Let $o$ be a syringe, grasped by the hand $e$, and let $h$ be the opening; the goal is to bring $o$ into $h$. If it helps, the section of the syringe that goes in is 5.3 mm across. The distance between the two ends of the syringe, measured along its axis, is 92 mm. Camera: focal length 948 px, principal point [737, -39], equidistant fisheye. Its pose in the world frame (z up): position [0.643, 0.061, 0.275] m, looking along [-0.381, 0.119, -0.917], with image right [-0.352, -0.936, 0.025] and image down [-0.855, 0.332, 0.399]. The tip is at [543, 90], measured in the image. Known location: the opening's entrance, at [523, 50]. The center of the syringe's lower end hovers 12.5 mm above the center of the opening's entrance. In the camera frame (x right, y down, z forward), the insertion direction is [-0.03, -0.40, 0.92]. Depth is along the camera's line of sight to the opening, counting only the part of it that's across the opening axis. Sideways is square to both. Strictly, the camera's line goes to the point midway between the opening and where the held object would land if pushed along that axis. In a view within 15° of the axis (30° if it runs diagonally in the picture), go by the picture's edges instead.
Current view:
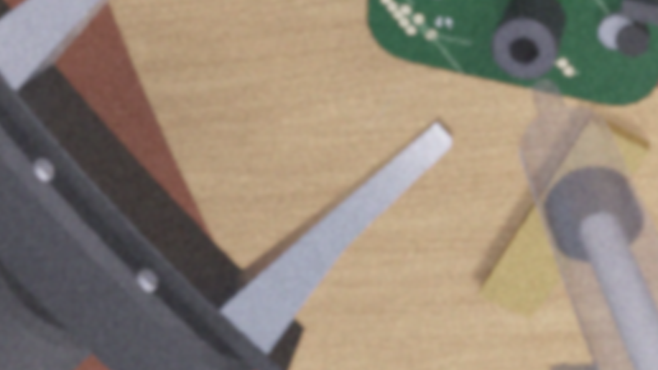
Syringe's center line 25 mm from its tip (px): [582, 186]
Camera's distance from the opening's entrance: 16.9 cm
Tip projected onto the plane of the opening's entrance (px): [554, 53]

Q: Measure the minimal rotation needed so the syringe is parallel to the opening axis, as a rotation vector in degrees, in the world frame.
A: [-18, 12, 0]

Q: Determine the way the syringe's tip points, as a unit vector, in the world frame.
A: [0.21, 0.30, -0.93]

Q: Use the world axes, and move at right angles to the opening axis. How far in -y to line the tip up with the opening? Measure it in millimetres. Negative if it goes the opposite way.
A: -5.0

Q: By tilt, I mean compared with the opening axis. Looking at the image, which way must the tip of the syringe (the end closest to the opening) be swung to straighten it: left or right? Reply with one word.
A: right

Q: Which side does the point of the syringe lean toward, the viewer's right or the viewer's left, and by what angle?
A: The viewer's left, 21°

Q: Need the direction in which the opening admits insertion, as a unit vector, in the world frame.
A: [0.00, 0.00, -1.00]
